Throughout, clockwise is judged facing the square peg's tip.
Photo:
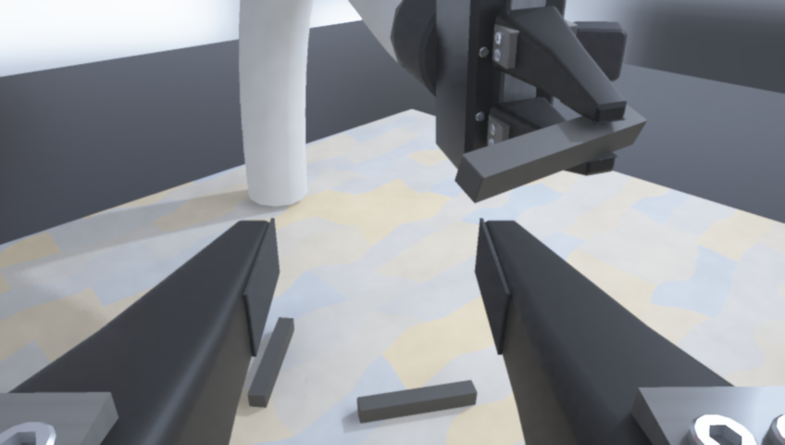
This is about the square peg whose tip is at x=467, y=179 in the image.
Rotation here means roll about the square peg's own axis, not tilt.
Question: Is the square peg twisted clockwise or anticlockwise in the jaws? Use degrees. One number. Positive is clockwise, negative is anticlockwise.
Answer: +18.6
